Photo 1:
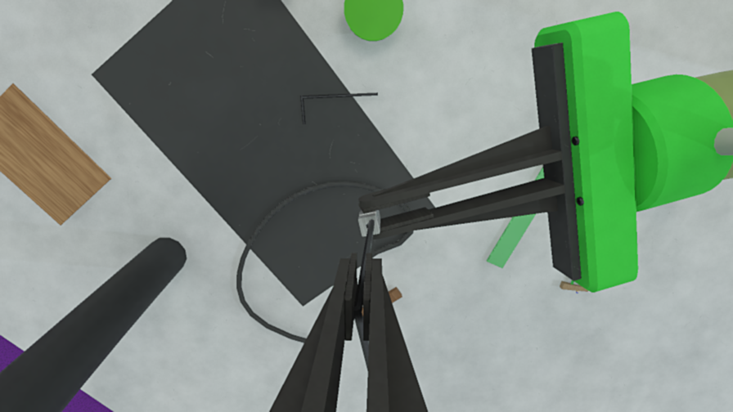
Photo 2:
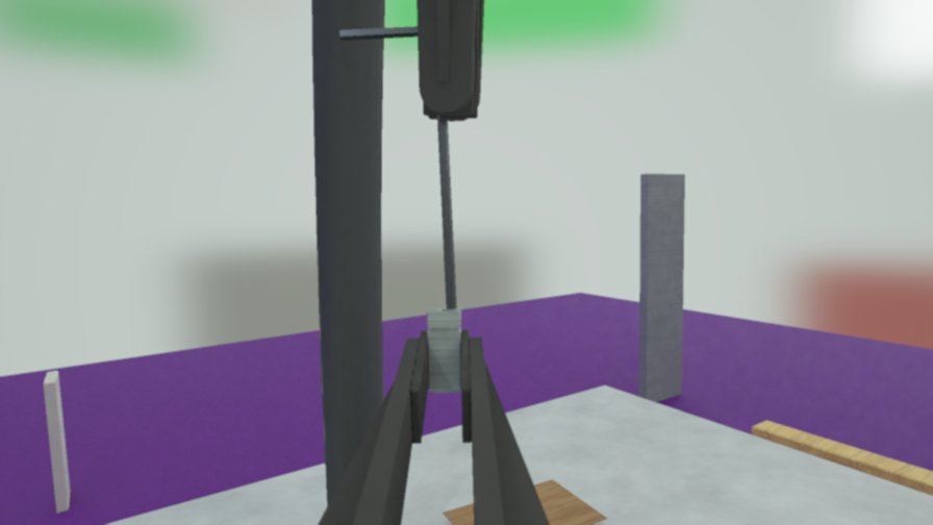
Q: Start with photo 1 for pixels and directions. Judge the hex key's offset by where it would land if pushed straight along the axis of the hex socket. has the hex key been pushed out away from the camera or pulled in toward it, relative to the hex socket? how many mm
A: pulled in toward the camera, 2.7 mm
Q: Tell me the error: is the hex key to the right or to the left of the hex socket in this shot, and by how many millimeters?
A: To the right, 1.2 millimeters
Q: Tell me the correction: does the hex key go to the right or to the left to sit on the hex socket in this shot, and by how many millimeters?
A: To the left, 1.2 millimeters
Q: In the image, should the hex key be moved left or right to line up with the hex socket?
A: Left
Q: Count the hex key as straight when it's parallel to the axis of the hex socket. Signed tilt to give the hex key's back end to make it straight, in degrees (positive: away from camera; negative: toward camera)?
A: -2°
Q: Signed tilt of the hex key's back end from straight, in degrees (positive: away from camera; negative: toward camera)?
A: +2°
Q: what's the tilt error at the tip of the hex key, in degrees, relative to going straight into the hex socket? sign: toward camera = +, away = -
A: +2°
